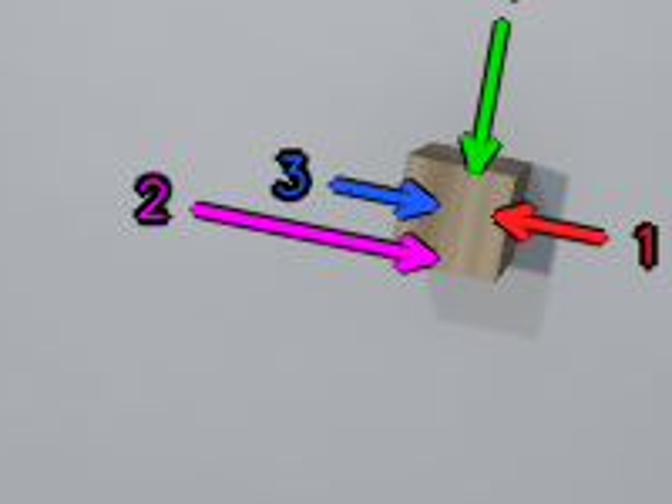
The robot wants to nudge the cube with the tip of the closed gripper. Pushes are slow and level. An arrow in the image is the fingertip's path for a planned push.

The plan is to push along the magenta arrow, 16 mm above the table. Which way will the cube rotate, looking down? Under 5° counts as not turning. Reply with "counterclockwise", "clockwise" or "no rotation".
counterclockwise
